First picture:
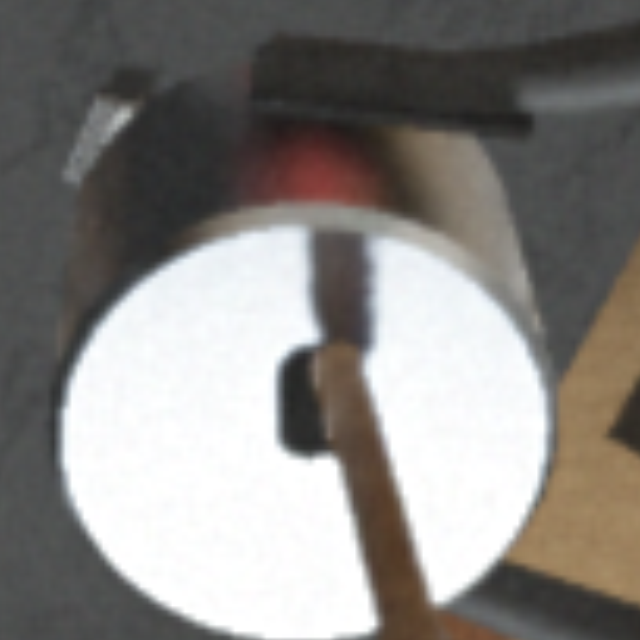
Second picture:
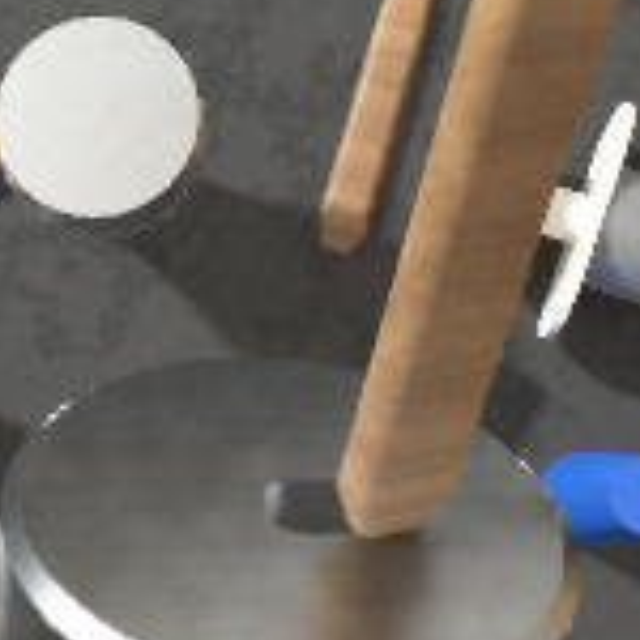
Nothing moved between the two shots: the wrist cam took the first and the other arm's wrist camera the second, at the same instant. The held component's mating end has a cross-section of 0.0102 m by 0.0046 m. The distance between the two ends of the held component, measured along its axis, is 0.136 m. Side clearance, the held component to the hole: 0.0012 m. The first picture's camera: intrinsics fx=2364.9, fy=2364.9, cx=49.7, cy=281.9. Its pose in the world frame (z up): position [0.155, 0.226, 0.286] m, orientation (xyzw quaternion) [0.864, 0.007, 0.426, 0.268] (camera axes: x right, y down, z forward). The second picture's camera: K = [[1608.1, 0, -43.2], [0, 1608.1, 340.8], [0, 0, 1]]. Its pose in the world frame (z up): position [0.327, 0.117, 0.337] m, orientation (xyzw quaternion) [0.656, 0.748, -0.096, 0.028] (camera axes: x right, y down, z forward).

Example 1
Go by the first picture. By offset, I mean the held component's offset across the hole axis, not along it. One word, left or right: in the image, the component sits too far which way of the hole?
right
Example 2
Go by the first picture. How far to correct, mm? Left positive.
2.9 mm
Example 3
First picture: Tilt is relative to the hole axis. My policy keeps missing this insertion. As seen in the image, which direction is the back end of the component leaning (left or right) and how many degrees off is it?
Right, 4 degrees
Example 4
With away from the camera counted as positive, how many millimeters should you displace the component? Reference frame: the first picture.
2.9 mm
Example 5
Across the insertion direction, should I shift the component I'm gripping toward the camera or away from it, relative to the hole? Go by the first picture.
I should shift it away from the camera.
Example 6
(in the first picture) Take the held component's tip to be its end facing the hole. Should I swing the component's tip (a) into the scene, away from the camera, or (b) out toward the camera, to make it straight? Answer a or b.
b
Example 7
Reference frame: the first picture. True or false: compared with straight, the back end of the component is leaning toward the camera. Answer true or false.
true
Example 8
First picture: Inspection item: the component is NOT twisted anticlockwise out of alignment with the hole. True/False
False
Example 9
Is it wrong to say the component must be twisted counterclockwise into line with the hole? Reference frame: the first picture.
Yes
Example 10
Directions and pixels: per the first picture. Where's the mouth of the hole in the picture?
(312, 402)
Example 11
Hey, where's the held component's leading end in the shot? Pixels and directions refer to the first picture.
(341, 374)
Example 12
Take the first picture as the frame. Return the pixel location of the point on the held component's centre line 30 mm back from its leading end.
(387, 542)
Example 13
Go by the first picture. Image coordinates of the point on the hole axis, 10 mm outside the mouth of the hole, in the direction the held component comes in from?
(317, 461)
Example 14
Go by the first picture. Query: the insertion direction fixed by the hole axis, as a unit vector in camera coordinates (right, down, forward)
[0.05, -0.46, 0.89]
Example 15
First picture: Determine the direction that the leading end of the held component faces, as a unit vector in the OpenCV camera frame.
[0.00, -0.40, 0.92]
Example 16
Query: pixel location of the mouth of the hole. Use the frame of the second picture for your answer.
(337, 506)
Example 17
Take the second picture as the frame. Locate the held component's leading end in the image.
(385, 521)
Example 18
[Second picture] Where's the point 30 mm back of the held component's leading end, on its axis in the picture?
(486, 194)
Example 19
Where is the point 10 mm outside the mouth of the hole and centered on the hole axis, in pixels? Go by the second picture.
(353, 404)
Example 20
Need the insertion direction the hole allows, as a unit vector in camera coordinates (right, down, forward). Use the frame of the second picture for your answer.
[0.00, 0.84, 0.54]
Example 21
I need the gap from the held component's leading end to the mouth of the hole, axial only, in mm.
0.4 mm
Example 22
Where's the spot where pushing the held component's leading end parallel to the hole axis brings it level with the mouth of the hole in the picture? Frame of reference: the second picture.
(384, 525)
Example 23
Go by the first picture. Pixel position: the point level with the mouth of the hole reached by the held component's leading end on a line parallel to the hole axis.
(341, 372)
